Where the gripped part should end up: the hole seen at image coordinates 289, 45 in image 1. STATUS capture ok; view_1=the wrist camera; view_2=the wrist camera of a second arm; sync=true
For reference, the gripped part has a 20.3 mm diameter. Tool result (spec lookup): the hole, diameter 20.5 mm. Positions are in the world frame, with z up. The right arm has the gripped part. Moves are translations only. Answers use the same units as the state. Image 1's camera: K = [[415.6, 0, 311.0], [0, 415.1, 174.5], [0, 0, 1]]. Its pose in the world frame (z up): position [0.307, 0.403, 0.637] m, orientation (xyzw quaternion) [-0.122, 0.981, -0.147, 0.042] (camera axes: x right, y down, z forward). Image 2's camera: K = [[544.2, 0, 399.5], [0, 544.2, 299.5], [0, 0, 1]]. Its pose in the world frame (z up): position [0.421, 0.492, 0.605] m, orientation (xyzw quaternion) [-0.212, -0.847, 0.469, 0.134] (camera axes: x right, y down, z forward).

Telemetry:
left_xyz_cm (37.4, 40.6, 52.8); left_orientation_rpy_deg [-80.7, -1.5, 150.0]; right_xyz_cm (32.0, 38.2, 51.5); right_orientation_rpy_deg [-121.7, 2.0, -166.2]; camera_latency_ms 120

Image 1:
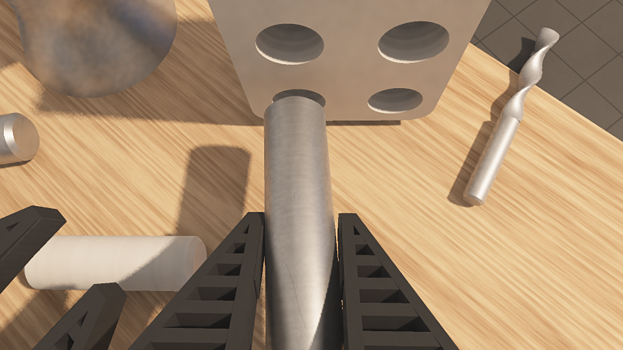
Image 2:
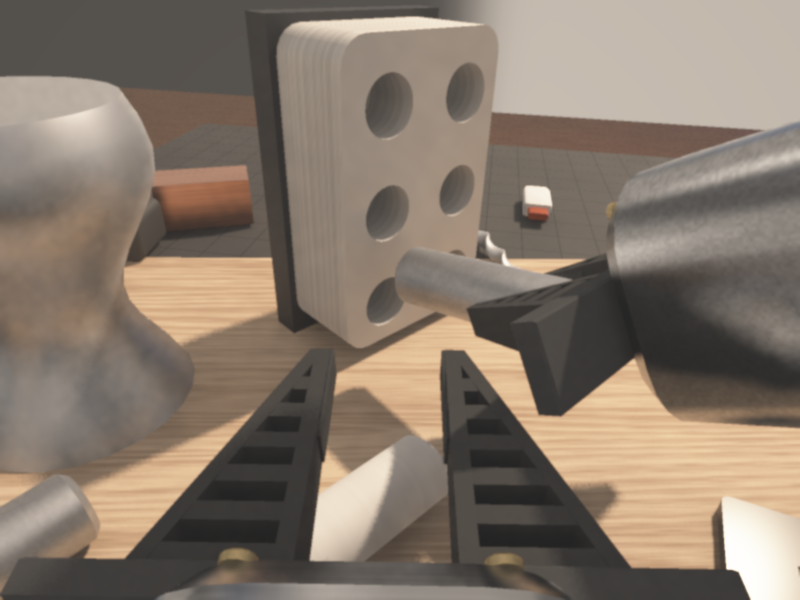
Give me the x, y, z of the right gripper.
(32.0, 38.2, 51.5)
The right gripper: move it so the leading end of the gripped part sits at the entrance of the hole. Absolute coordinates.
(32.3, 37.0, 53.4)
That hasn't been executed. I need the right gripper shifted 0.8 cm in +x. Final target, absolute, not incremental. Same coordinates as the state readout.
(32.8, 38.2, 51.5)
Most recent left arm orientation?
[-80.7, -1.5, 150.0]
